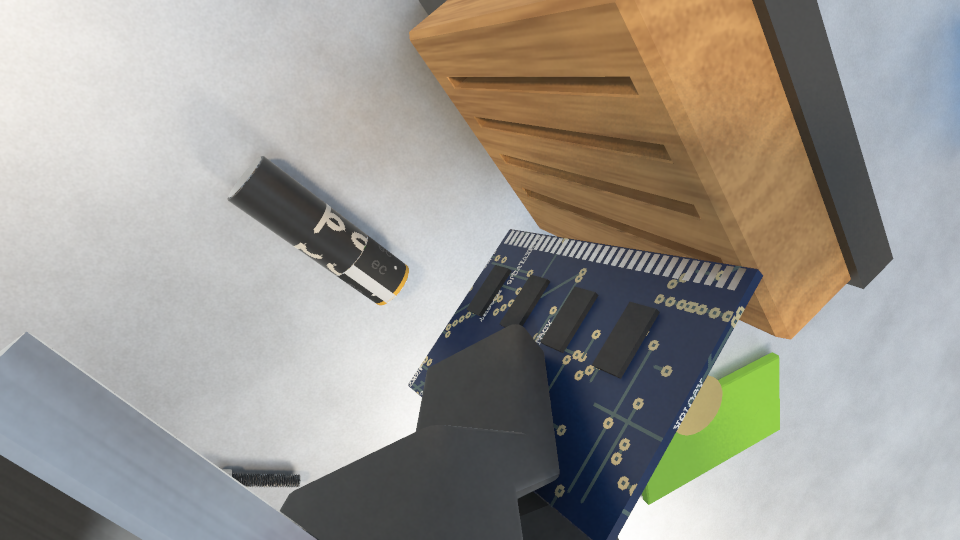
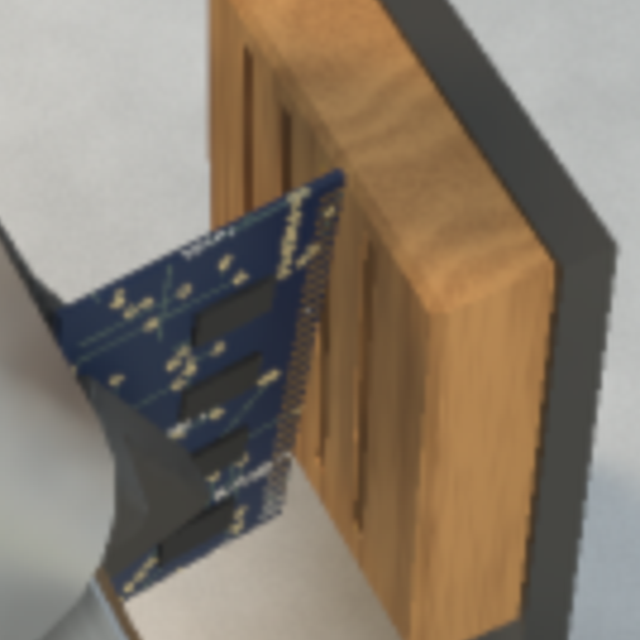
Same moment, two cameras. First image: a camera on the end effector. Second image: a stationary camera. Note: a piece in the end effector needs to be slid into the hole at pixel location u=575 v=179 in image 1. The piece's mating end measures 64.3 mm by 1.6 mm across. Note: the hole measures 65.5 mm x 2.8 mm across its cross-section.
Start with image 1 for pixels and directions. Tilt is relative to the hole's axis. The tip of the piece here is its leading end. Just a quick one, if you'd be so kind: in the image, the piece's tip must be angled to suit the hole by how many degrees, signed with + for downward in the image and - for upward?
+14°
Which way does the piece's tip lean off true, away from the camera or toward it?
Away
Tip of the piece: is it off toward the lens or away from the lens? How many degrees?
Away from the lens, 2°
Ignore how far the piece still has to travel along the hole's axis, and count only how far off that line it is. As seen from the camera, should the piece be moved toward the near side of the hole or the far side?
far
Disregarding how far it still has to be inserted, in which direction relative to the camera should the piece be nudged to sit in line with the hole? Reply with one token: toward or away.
away
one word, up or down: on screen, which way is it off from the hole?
down
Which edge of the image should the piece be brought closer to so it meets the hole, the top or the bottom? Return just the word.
top
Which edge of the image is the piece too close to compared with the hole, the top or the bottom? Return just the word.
bottom
